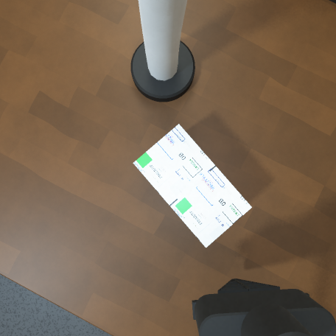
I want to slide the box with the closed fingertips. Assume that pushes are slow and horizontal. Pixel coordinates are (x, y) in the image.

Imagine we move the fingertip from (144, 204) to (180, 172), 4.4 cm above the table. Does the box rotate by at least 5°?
Yes.
